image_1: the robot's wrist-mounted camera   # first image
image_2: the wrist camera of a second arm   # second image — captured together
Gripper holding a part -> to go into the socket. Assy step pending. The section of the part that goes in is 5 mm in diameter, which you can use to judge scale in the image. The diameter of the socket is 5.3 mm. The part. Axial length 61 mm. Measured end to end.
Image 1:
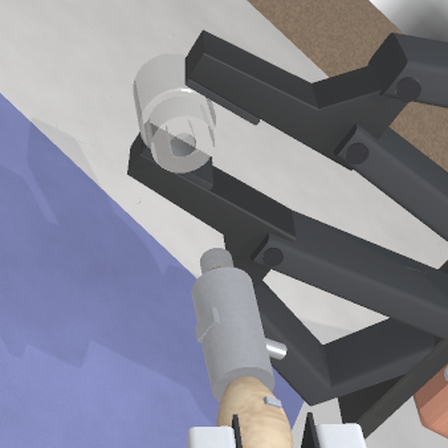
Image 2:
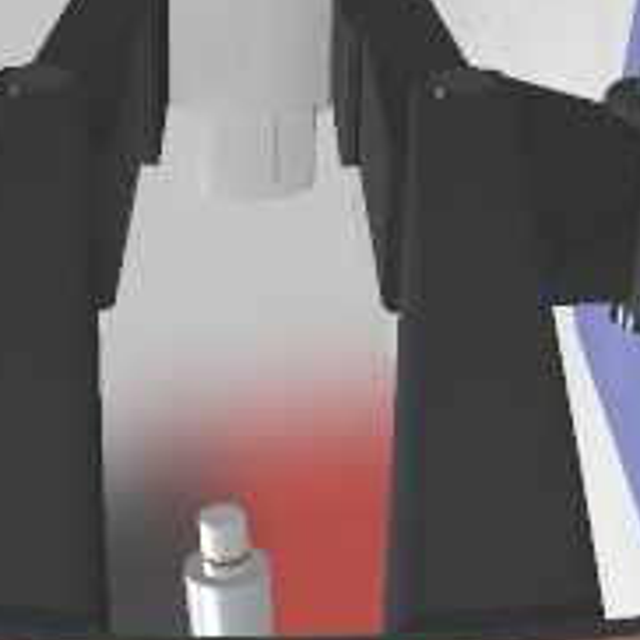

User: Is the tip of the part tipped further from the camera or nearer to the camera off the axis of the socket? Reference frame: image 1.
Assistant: Nearer
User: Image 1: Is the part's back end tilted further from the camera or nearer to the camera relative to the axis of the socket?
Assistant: Further
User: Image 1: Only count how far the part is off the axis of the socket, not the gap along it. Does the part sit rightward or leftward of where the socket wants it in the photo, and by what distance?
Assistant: Rightward, 0.7 mm
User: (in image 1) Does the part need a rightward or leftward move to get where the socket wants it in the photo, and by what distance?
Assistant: Leftward, 0.7 mm
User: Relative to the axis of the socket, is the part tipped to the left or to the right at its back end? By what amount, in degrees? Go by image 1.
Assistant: Left, 1°
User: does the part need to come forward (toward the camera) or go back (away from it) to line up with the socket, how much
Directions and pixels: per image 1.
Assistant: back, 3.0 mm
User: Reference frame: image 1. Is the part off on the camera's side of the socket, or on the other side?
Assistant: the camera's side
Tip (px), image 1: x=215, y=259
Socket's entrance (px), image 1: x=183, y=145
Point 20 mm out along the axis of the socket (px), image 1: x=197, y=203
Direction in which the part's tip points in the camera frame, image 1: [-0.08, -0.75, 0.66]
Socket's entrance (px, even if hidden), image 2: x=249, y=179
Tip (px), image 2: x=222, y=515
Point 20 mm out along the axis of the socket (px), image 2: x=248, y=363
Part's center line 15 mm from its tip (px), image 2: x=231, y=623
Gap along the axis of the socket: 40.0 mm
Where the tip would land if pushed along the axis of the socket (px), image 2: x=222, y=174
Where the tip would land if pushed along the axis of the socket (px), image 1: x=183, y=131
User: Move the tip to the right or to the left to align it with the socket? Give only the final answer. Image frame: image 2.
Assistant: Right
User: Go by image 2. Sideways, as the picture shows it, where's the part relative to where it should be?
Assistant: Too far left
